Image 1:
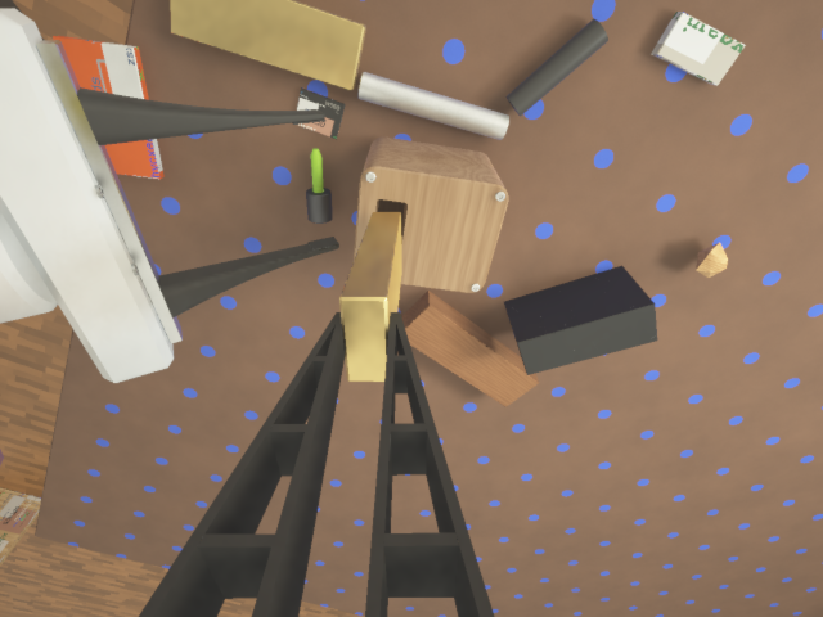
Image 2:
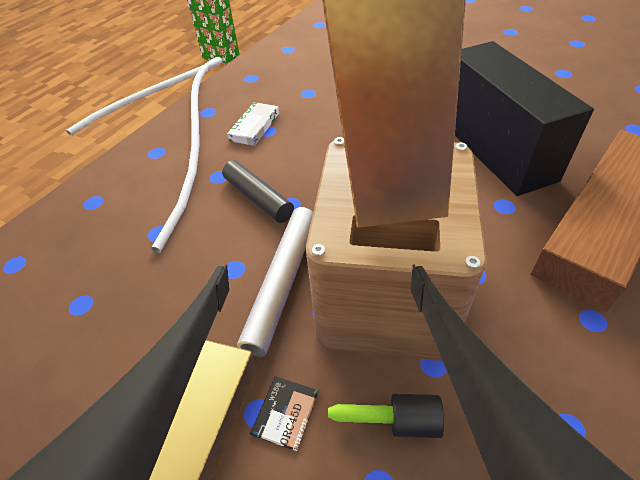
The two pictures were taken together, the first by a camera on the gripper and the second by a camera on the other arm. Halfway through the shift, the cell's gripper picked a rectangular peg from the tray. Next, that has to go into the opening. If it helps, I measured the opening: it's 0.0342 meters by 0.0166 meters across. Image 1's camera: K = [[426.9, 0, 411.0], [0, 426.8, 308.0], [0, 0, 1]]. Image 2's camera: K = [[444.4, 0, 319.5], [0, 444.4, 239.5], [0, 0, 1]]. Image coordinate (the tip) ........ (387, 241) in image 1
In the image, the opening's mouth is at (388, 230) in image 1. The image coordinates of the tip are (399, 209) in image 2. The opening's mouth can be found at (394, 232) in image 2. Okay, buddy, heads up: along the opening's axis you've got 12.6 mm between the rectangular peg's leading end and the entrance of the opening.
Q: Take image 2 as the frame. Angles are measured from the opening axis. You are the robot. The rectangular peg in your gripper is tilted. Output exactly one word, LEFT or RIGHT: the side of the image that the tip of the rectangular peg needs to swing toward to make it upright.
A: LEFT

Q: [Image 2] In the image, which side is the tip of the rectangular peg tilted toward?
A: Right

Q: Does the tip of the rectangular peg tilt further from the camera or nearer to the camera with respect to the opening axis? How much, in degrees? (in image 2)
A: Further, 2 degrees

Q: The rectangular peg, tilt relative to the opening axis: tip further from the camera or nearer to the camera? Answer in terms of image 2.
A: Further

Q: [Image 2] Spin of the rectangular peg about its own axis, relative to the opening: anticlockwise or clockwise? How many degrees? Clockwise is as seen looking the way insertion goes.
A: Anticlockwise, 9 degrees
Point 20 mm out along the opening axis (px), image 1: (387, 246)
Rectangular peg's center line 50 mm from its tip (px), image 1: (379, 280)
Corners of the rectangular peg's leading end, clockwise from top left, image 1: (374, 213), (399, 213), (400, 268), (376, 268)
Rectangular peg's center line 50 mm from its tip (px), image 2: (394, 87)
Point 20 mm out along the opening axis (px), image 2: (399, 194)
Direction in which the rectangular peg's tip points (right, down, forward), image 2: [0.16, 0.64, 0.75]
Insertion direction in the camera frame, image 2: [0.05, 0.66, 0.75]
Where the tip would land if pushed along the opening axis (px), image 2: (396, 232)
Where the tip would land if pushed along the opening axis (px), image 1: (388, 232)

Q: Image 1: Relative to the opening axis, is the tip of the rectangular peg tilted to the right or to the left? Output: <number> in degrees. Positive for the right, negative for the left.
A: 2

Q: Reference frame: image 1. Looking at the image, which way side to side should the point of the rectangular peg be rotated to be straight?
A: Left
